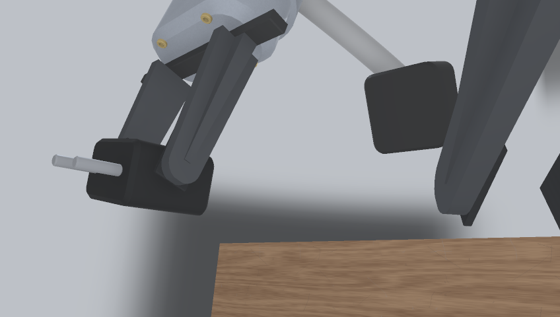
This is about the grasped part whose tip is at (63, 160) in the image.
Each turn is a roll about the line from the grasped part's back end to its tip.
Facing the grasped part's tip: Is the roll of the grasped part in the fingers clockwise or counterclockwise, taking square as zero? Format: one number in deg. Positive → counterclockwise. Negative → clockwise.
-10.9
